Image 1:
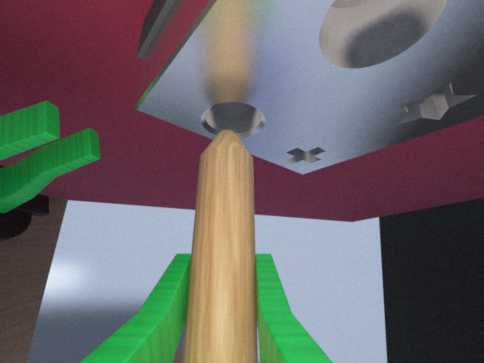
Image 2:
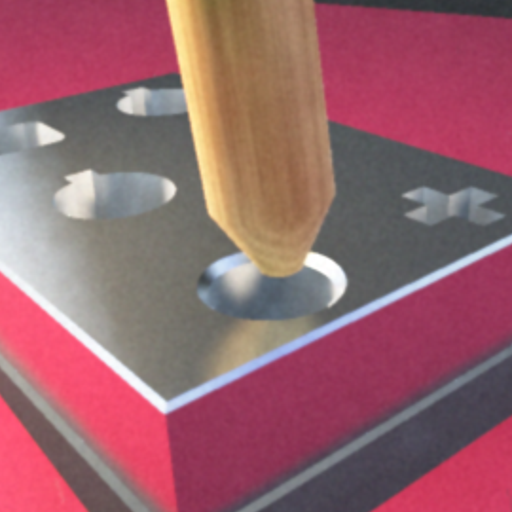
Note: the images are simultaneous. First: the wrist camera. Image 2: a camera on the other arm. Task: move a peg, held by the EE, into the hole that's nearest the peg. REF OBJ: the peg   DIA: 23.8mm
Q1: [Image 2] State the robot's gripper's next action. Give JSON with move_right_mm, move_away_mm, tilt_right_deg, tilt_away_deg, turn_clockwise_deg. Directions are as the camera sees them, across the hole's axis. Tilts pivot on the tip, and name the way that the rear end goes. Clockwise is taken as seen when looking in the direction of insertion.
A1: {"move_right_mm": -2.3, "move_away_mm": 3.3, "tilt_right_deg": 6, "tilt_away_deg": -1, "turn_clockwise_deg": 0}
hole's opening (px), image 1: [233, 122]
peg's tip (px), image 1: [227, 135]
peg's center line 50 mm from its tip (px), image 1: [224, 241]
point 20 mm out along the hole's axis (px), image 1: [232, 161]
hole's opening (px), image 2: [271, 281]
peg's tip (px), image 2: [282, 267]
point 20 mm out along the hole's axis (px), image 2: [267, 189]
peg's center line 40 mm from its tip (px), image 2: [249, 60]
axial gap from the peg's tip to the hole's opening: 5 mm
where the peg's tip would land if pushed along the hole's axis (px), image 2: [282, 289]
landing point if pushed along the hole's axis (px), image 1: [227, 125]

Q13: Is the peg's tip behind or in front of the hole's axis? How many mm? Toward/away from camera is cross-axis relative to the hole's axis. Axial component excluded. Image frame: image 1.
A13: behind, 3 mm
